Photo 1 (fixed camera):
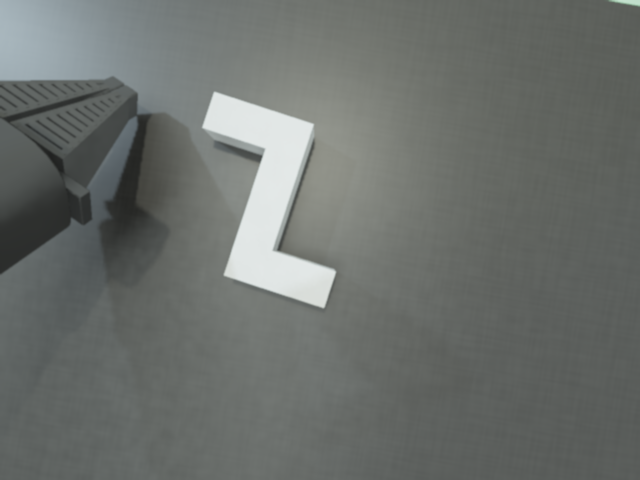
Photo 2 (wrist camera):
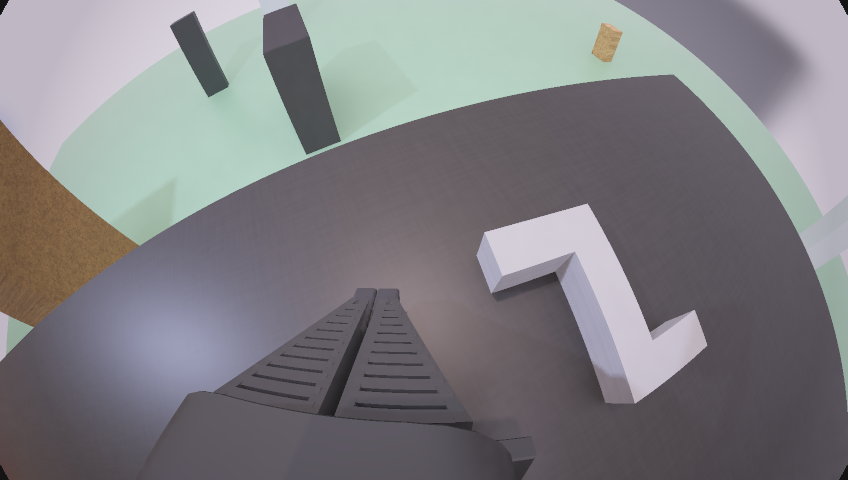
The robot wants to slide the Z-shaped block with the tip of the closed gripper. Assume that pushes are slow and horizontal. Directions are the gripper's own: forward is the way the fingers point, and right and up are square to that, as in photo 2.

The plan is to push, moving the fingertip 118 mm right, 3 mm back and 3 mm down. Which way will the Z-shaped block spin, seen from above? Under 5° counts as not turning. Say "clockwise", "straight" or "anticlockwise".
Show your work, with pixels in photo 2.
The push goes from (379, 304) to (629, 303).
In photo 2, it goes mostly right.
The center of mass is at (602, 304). Projected to the push's height, it's at (606, 302).
The push's line passes through the center of mass.
Pushing right, through the center of mass, slides it with almost no turn.
Answer: straight

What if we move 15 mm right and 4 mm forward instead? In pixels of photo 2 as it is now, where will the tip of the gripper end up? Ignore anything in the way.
(415, 300)

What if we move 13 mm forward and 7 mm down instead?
(384, 301)
